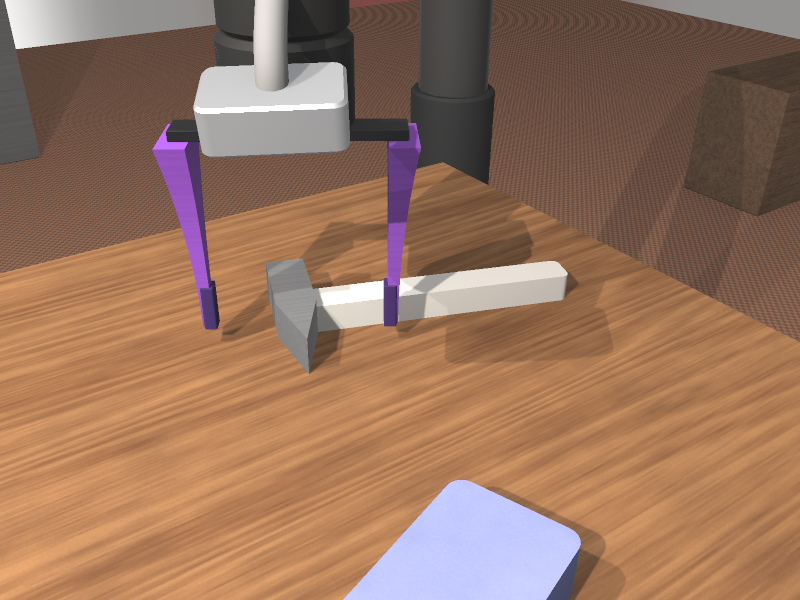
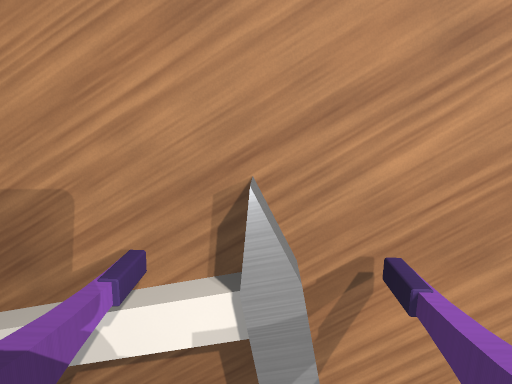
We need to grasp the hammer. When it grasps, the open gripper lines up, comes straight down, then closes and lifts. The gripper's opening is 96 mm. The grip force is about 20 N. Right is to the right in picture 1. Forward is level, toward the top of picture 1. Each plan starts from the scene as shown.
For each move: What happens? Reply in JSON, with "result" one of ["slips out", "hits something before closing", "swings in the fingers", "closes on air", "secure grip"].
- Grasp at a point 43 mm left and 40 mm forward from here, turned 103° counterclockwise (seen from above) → {"result": "closes on air"}
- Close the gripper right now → {"result": "secure grip"}
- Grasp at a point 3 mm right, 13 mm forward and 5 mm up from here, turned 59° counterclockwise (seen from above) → {"result": "secure grip"}
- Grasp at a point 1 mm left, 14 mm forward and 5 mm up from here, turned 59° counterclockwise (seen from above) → {"result": "secure grip"}
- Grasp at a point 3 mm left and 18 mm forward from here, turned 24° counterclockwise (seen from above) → {"result": "hits something before closing"}
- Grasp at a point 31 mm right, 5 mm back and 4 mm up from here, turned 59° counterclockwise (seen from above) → {"result": "hits something before closing"}
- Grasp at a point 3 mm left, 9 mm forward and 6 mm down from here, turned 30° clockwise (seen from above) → {"result": "secure grip"}
